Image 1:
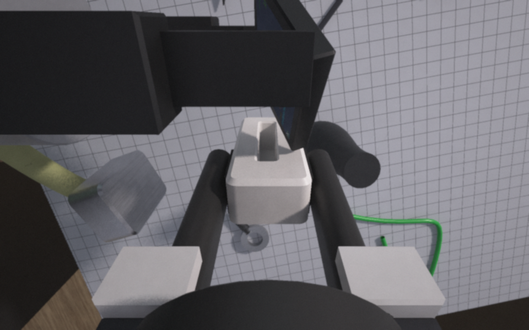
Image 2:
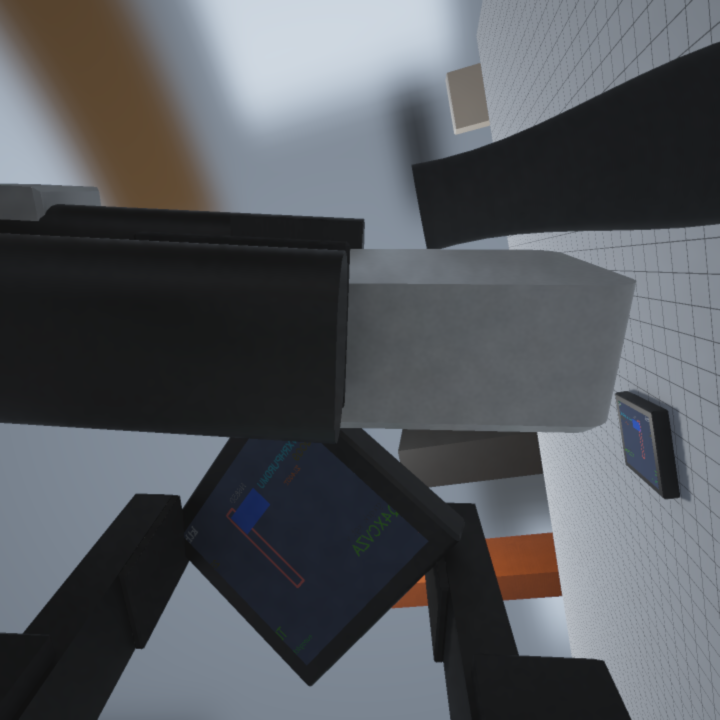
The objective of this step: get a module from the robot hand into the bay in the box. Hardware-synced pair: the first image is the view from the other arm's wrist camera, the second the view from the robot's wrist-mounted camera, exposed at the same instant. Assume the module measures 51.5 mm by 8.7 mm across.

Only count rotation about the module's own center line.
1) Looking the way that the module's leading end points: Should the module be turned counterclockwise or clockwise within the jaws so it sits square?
clockwise

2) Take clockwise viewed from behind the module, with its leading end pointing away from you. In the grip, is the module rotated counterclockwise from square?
yes

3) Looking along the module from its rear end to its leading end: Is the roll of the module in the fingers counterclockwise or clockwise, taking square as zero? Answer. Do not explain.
counterclockwise

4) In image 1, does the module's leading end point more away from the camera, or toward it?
away

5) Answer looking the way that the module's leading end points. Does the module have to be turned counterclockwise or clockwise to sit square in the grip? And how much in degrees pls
clockwise, 22°
